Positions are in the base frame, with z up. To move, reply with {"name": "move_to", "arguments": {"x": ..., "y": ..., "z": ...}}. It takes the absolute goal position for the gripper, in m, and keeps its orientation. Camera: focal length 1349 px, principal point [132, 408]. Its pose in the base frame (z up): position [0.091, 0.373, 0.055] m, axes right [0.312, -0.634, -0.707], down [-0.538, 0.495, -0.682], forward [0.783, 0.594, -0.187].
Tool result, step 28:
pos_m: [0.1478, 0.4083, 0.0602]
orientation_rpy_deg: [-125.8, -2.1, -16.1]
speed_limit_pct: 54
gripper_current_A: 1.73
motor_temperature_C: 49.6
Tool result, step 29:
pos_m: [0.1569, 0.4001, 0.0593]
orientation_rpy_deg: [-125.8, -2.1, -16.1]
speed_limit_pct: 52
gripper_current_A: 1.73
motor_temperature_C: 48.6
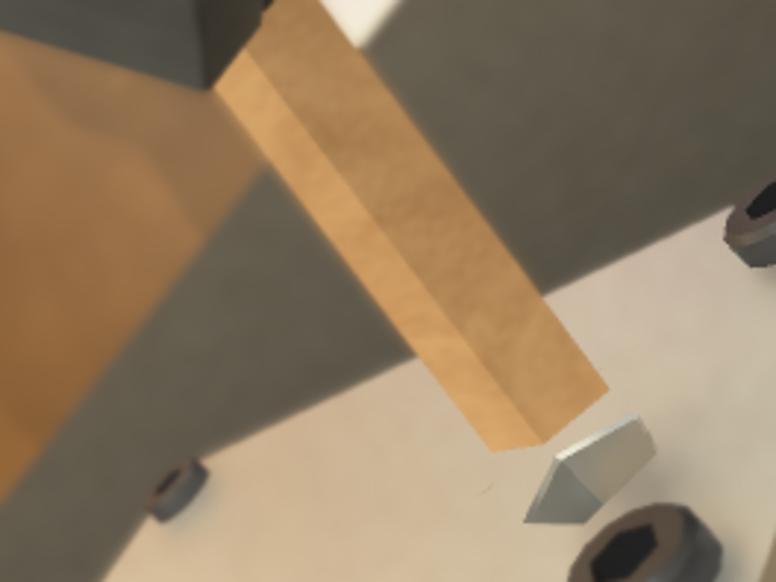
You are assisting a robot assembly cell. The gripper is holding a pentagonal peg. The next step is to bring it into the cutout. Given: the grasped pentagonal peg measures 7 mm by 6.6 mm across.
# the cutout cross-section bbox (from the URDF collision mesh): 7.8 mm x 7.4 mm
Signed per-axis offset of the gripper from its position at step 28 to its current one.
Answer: [0.0091, -0.0082, -0.0009]
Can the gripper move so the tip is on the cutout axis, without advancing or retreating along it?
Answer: {"name": "move_to", "arguments": {"x": 0.1562, "y": 0.4006, "z": 0.0593}}
